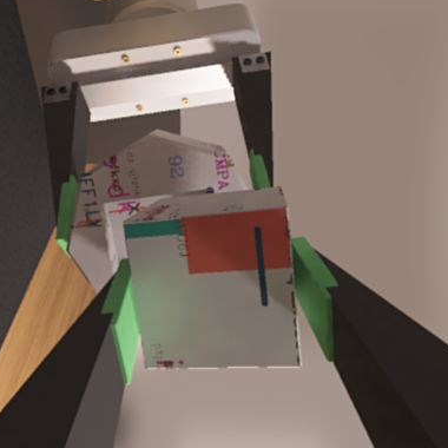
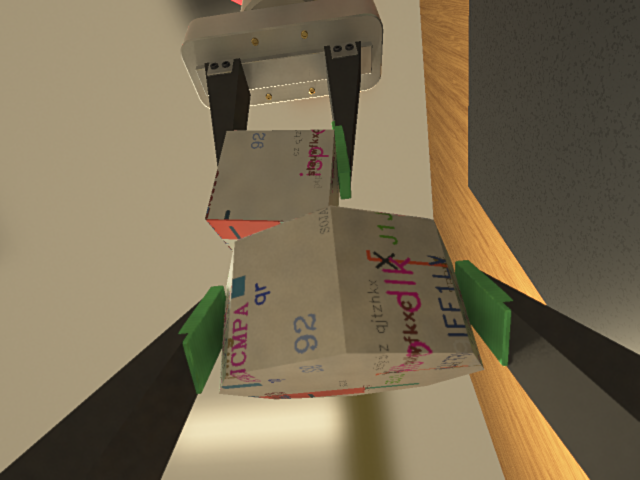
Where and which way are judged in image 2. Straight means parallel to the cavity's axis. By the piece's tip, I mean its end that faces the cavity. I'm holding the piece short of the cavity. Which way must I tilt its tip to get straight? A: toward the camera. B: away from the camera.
A
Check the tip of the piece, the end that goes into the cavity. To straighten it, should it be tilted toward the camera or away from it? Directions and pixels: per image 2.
Toward the camera
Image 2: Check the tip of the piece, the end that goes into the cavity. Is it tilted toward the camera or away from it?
Away from it
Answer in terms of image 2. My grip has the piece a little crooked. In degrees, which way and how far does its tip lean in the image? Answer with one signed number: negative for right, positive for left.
8.5°
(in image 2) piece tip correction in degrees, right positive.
8.5
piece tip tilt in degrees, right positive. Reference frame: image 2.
-8.5
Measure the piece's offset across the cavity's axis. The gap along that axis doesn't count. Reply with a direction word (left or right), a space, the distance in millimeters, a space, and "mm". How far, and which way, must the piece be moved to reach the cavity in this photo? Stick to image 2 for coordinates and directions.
right 28.4 mm
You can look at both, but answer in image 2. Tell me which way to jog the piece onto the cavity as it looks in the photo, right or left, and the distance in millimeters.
Right, 28.4 millimeters
